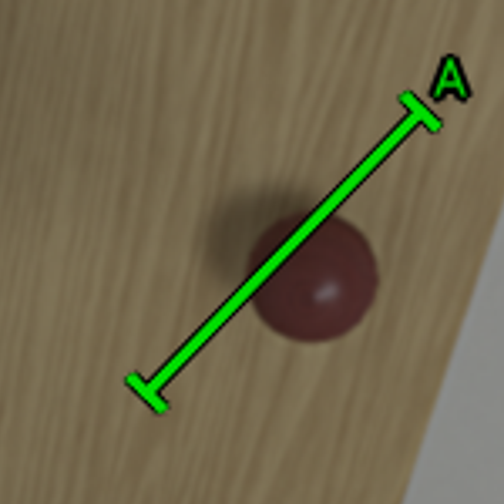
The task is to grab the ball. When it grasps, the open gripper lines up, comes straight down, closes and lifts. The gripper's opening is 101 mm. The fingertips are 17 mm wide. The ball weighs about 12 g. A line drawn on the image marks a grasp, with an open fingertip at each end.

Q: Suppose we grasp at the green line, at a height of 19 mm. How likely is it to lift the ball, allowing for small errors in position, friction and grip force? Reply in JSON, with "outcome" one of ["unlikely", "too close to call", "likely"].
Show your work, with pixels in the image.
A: Open fingertips: (147, 393) and (420, 111)
Way in: clear.
The fingers overlap it by 14 mm from their tips.
Width at the pads: 31 mm
Once gripped, the pads press on it about 15° from head-on.
Weight: about 12 g
Center of mass: (312, 276), 9 mm horizontally from the middle of where it's gripped
The pads can hold that.
Answer: {"outcome": "likely"}
